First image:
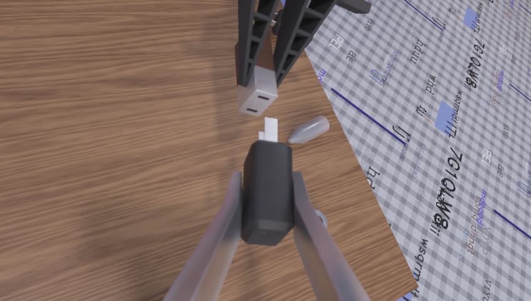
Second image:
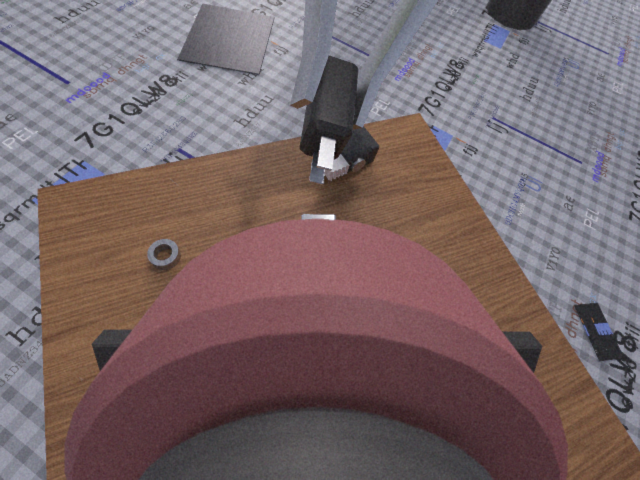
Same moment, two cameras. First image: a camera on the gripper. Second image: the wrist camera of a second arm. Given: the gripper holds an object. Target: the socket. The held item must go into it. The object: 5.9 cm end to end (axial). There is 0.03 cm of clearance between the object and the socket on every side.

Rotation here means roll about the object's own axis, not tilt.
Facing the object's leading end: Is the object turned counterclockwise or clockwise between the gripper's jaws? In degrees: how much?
counterclockwise, 14°
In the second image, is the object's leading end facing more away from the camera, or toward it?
toward
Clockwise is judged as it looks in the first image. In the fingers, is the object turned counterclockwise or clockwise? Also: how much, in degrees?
clockwise, 14°
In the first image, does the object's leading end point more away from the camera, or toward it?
away
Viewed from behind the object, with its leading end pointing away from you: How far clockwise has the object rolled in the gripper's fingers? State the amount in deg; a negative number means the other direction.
+14
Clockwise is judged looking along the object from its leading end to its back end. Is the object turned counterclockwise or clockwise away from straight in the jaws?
counterclockwise
